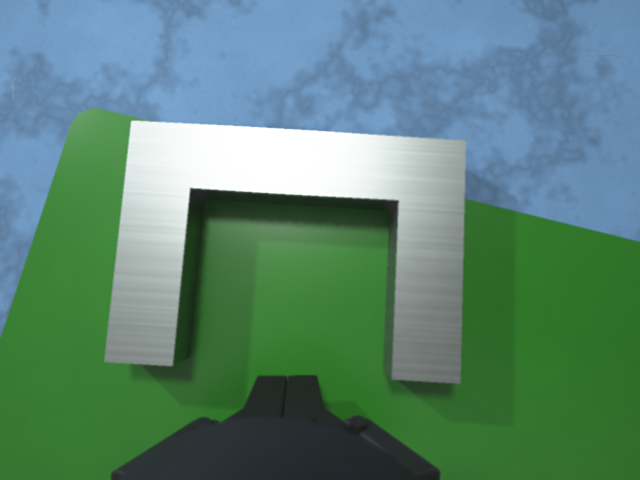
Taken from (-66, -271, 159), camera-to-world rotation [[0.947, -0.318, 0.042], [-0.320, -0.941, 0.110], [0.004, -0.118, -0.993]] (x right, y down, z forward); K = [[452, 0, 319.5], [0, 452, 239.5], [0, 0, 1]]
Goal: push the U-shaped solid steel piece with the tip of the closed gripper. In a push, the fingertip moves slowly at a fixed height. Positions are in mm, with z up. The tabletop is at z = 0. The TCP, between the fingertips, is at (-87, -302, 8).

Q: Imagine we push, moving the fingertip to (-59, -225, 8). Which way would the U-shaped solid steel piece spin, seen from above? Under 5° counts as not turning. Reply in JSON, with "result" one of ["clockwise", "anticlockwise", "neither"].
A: {"result": "neither"}

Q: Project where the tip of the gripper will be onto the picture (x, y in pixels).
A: (297, 160)

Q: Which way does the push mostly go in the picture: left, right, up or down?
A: up

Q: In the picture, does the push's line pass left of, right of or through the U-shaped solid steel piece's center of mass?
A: Through it
